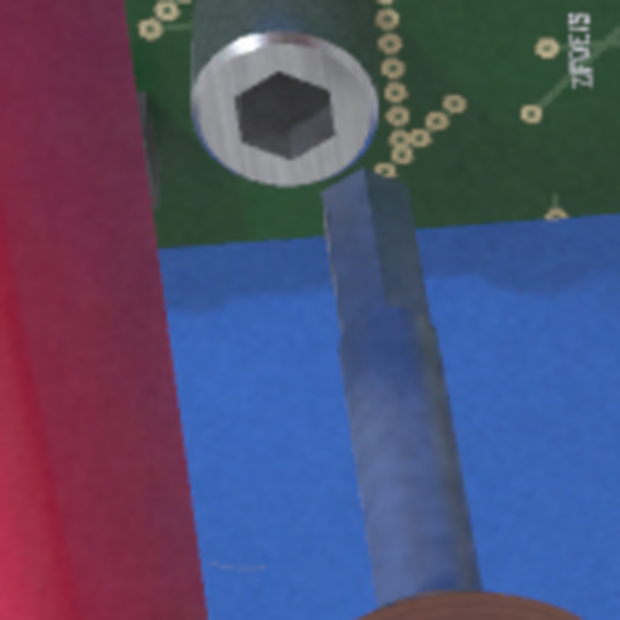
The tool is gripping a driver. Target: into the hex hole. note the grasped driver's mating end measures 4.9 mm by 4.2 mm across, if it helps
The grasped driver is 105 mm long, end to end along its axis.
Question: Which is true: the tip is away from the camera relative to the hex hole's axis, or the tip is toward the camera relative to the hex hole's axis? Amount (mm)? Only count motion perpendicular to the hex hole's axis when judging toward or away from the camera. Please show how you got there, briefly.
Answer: Tip at (365, 203), hex hole at (284, 116)
Gap along the axis ≈ 6.0 mm
Pushed straight in, it lands at (362, 121)
Its miss has a component of 5.0 px away from the camera
Scale that way ≈ 16.36 px/mm
Offset = 5.0 / 16.36 = 0.3 mm
So: Away, 0.3 mm
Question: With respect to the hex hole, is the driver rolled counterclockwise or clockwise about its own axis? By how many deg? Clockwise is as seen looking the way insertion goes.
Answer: Clockwise, 3 deg
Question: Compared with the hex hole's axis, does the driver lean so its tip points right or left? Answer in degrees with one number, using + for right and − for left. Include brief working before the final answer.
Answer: Tip at (365, 203)
20 mm back along its center line: (414, 500)
If it were straight, that would be at (374, 504)
The difference has a component of 39.9 px right
At about 21.72 px/mm, that's 39.9 / 21.72 = 1.8 mm
Its tail end leans asin(1.8 / 20) = 5° that way, so its tip points left
So: -5
